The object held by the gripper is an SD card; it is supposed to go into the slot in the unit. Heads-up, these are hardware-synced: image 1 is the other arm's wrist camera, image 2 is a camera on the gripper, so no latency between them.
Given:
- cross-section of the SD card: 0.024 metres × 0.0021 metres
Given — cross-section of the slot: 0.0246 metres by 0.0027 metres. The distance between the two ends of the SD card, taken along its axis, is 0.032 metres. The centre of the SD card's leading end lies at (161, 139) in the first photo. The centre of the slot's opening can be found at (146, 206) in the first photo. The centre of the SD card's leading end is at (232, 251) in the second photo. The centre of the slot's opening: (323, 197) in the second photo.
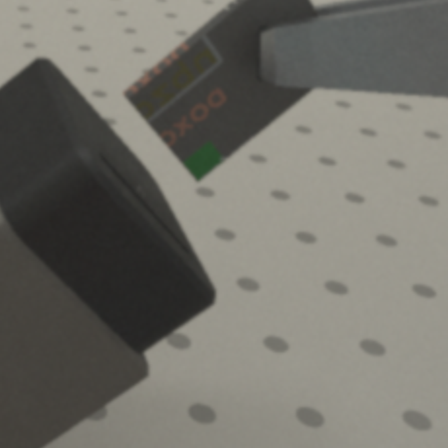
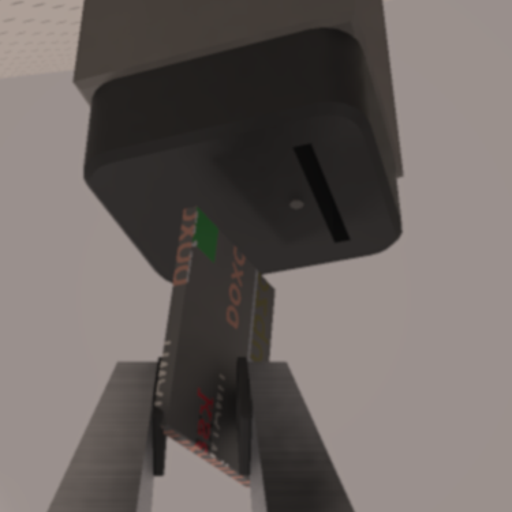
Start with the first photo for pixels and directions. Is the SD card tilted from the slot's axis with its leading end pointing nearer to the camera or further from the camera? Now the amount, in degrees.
Nearer, 5 degrees
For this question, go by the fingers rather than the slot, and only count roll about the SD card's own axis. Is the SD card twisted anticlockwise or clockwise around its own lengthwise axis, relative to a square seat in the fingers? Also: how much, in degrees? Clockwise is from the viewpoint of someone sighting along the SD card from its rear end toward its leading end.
Anticlockwise, 31 degrees
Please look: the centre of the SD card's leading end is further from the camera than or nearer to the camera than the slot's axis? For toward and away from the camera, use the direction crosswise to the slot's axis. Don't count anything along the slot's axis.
Further
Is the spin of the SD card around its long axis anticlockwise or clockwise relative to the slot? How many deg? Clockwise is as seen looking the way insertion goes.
Anticlockwise, 10 degrees
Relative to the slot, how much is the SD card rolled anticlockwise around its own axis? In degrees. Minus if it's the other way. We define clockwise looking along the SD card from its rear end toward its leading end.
10
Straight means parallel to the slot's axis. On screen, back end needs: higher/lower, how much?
Lower, 3°
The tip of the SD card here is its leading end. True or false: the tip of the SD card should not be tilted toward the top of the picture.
False
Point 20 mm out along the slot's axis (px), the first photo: (255, 127)
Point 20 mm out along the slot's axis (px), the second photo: (330, 314)
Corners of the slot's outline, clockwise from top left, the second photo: (292, 147), (311, 142), (350, 240), (334, 243)
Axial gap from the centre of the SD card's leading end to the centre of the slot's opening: 7 mm
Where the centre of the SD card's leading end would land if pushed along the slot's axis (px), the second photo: (233, 212)
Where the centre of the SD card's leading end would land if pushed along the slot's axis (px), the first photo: (127, 165)
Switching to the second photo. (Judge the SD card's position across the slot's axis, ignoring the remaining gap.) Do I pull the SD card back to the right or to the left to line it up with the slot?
right
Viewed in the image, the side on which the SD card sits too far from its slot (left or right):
Left
